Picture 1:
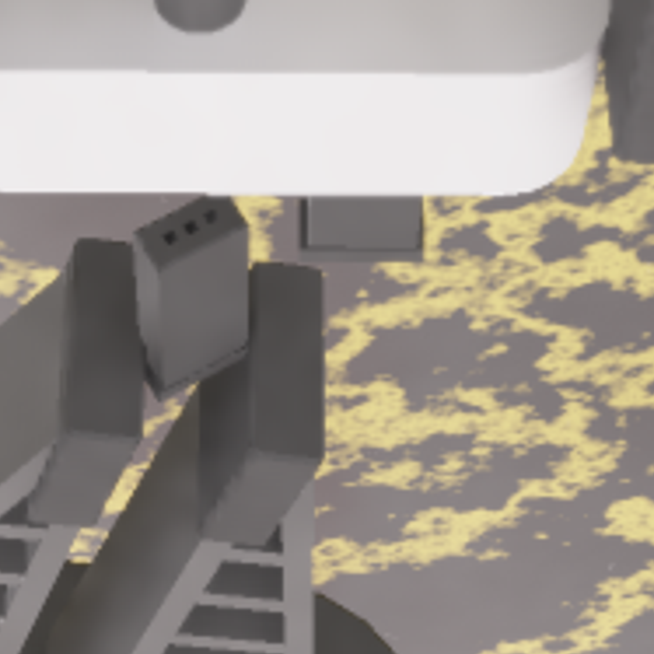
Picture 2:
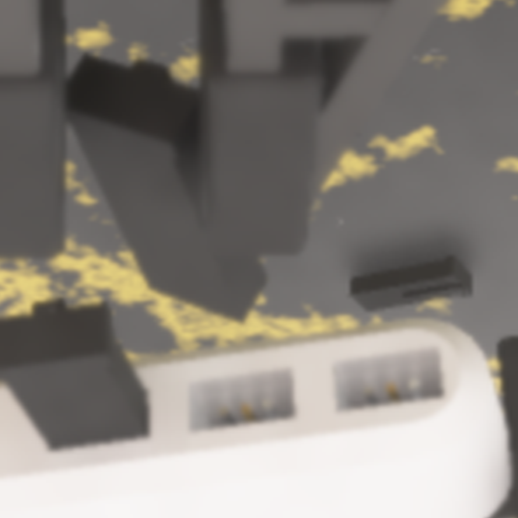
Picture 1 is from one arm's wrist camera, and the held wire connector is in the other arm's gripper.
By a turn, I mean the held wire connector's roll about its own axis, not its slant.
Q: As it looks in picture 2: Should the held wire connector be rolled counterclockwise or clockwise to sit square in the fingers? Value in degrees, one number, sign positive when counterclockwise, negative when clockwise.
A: +31
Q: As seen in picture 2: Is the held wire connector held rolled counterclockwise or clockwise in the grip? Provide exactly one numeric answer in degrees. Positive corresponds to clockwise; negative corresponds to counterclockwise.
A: +31
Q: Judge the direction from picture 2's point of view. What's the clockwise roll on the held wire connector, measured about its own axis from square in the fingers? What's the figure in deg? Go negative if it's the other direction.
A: +31
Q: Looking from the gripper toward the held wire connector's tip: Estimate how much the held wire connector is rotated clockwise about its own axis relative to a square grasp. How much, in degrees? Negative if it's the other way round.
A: +31
